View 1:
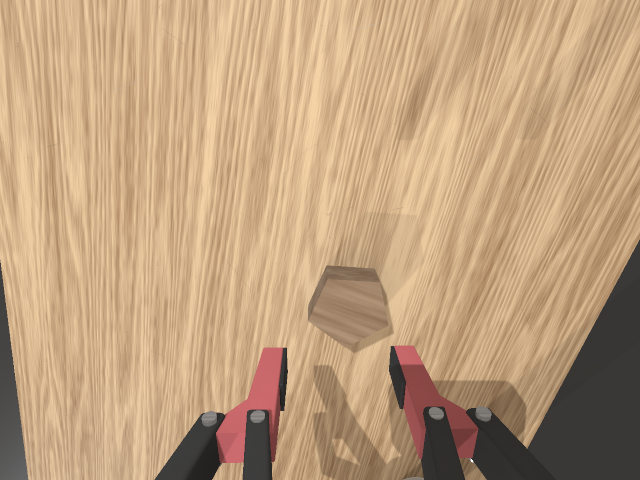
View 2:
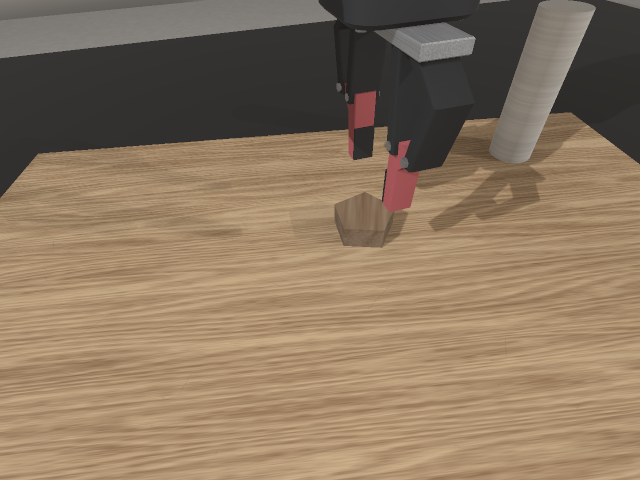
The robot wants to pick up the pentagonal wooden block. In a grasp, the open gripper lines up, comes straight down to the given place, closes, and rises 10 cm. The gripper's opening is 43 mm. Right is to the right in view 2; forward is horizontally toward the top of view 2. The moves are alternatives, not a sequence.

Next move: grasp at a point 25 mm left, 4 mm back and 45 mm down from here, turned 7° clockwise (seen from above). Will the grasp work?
No

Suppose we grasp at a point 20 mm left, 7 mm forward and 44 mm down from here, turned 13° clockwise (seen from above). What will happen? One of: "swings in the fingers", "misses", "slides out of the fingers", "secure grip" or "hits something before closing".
secure grip

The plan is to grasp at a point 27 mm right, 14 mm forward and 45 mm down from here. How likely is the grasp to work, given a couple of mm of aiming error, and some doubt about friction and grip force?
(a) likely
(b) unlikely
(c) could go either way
b
